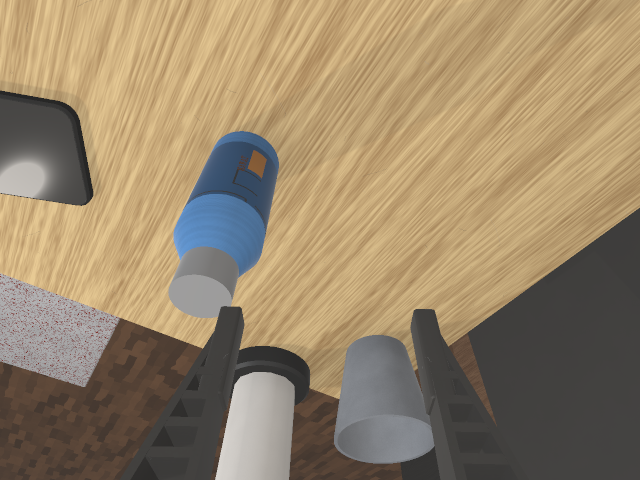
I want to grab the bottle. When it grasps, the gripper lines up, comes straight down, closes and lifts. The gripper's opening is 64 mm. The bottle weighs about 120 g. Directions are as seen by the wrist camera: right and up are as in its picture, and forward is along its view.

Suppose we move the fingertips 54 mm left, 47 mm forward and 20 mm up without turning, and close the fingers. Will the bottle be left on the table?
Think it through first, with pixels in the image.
Open fingertips: (150, 258) and (279, 260)
Their height above the table: 99 mm
Way in: clear.
The fingers overlap it by 26 mm from their tips.
Width at the pads: 32 mm
Once gripped, the pads press on it about 25° from head-on.
Weight: about 120 g
Center of mass: (230, 207), 0 mm horizontally from the middle of where it's gripped
The pads can hold that.
Answer: No

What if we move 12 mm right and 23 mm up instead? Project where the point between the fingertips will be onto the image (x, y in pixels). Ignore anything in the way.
(357, 255)

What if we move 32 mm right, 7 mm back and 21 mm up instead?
(414, 264)

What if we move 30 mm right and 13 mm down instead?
(406, 351)

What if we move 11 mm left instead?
(297, 317)
